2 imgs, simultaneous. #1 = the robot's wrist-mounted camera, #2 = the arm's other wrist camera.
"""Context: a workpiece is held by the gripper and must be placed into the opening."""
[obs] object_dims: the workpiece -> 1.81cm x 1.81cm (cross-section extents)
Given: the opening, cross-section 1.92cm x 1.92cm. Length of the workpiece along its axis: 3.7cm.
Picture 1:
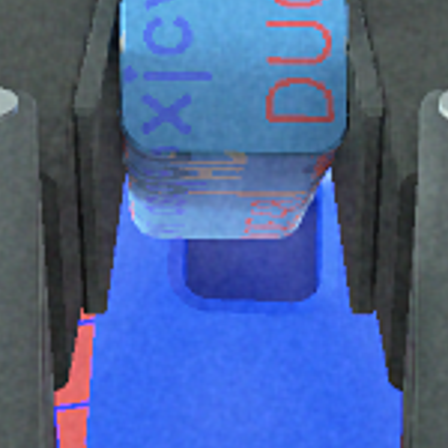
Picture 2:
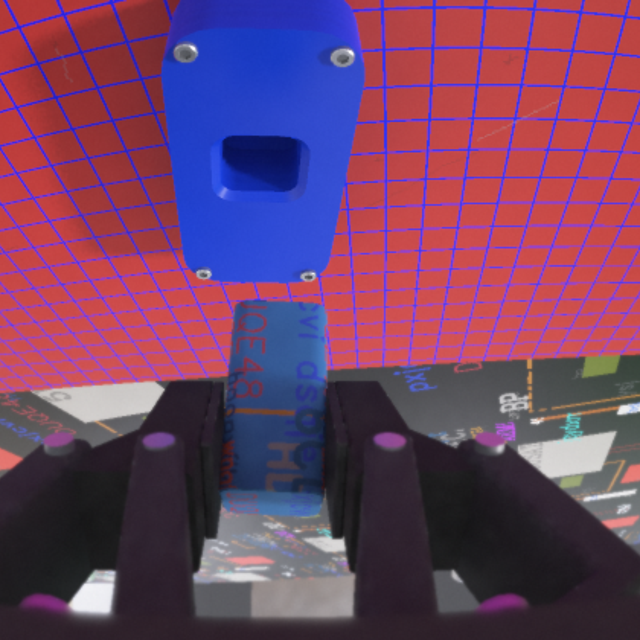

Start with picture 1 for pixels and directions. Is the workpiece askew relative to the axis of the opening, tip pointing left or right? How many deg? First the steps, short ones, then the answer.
Tip at x=217, y=154
30 mm back along its center line: x=230, y=70
If it were straight, that would be at x=214, y=70
The difference has a component of 16.8 px right
At about 11.86 px/mm, that's 16.8 / 11.86 = 1.4 mm
Its back end leans asin(1.4 / 30) = 3° that way, so its tip points left
=> 3° left
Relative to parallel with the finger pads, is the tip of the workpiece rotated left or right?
Left
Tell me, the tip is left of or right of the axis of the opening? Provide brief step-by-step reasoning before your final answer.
Tip at x=217, y=154, opening at x=253, y=228
Gap along the axis ≈ 43.4 mm
Pushed straight in, it lands at x=219, y=228
Its miss has a component of 34.1 px left
Scale that way ≈ 7.26 px/mm
Offset = 34.1 / 7.26 = 4.7 mm
=> Left
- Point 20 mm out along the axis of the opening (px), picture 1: x=256, y=198
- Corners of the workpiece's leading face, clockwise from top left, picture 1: x=133, y=71, x=300, y=73, x=303, y=240, x=129, y=238
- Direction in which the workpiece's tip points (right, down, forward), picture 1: [-0.05, 0.32, 0.95]
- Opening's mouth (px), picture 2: x=259, y=170
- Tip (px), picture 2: x=280, y=324
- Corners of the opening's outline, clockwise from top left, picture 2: x=218, y=141, x=303, y=143, x=297, y=198, x=220, y=196
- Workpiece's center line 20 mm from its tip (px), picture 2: x=275, y=416
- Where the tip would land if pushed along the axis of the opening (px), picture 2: x=279, y=170
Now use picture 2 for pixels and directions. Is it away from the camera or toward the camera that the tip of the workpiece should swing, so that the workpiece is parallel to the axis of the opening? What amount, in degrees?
0°
